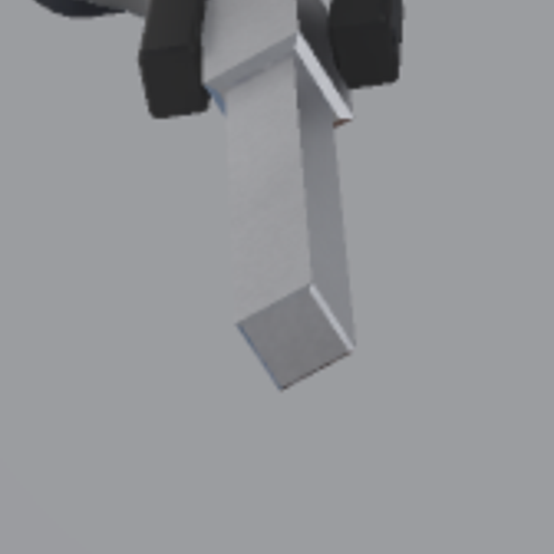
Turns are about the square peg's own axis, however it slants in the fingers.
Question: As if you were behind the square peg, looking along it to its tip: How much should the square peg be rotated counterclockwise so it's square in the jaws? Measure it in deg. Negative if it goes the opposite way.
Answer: 20
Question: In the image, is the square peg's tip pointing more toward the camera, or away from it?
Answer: Toward
